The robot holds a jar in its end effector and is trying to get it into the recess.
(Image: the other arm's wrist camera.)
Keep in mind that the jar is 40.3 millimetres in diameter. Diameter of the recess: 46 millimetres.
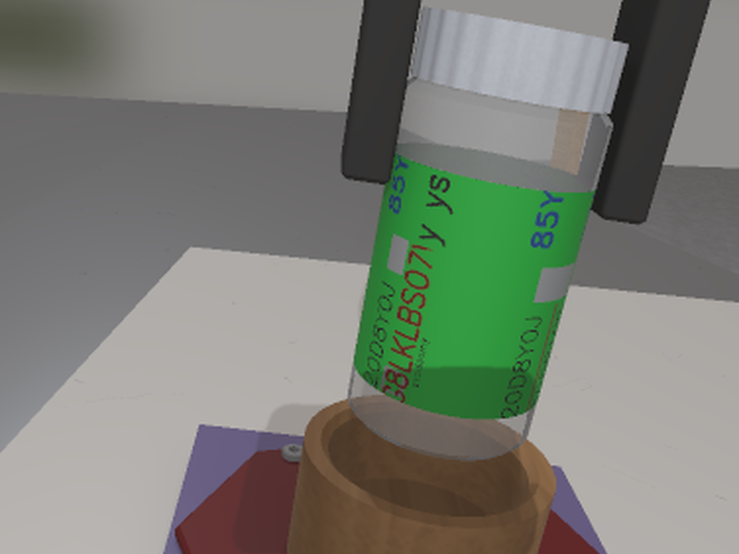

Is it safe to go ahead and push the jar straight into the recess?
Yes. It's lined up and straight, so push it straight in.

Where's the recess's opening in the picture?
(430, 452)

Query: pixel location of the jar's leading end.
(435, 417)

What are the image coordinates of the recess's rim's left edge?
(331, 429)

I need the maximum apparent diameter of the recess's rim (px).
206 px

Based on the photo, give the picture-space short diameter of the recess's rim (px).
97 px

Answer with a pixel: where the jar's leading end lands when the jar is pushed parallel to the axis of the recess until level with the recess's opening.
(427, 454)

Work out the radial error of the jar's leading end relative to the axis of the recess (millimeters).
1 mm
